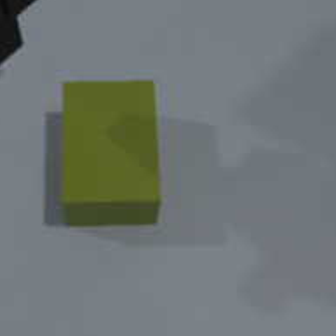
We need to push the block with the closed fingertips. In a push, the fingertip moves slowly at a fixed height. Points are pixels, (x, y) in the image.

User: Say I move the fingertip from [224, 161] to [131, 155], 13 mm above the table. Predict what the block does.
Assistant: It slides along with almost no turn.
